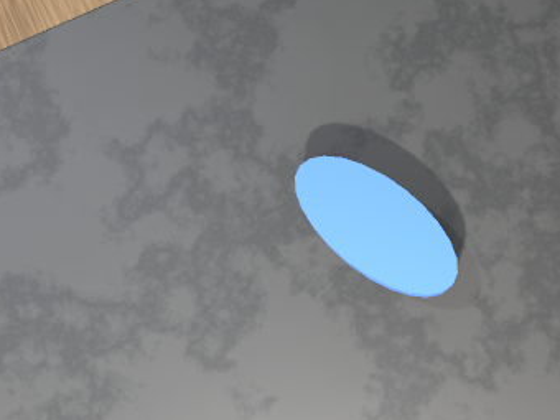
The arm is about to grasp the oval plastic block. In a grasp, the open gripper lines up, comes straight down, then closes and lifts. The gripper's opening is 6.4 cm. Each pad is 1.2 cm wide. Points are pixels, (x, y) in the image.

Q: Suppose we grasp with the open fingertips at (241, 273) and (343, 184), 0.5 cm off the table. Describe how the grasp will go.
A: A finger hits the oval plastic block on the way in.
